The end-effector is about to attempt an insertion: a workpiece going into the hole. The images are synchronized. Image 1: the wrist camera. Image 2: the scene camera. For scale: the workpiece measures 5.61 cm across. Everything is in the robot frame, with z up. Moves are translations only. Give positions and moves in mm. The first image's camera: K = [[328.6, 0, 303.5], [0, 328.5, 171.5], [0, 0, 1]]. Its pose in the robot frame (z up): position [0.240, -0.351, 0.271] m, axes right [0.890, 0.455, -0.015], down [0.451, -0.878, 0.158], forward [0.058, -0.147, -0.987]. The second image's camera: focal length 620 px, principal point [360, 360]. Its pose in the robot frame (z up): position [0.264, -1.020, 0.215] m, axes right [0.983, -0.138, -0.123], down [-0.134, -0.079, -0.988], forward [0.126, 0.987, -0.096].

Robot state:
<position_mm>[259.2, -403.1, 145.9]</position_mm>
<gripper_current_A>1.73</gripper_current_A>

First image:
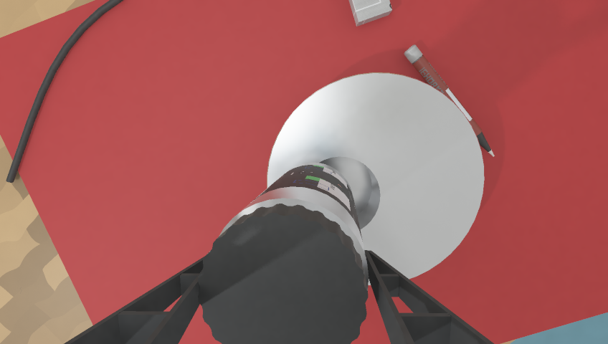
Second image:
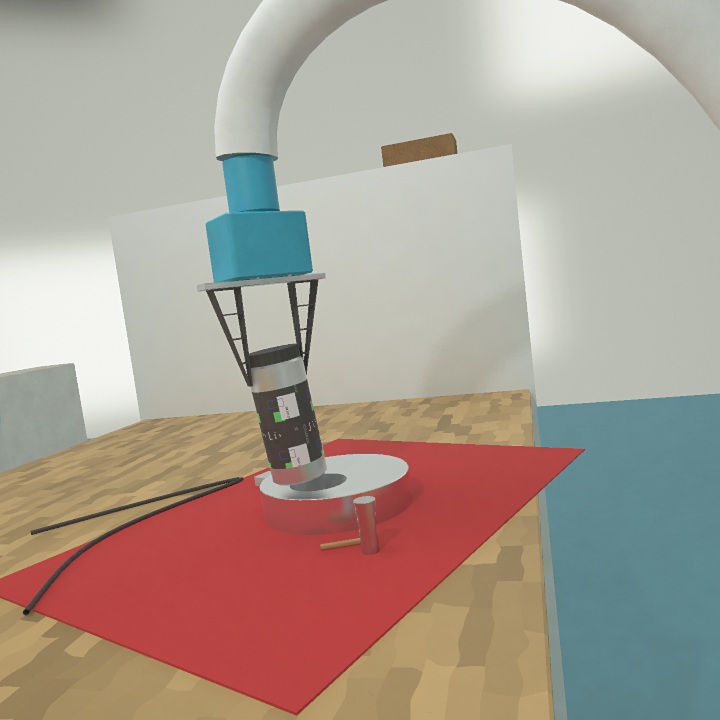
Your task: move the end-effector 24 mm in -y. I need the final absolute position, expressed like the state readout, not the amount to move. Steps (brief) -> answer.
Now at [259.2, -403.1, 145.9]
Move by [0.0, -24.0, 0.0]
x: 259.2 + 0.0 = 259.2
y: -403.1 - 24.0 = -427.1
z: 145.9 + 0.0 = 145.9
Answer: [259.2, -427.1, 145.9]
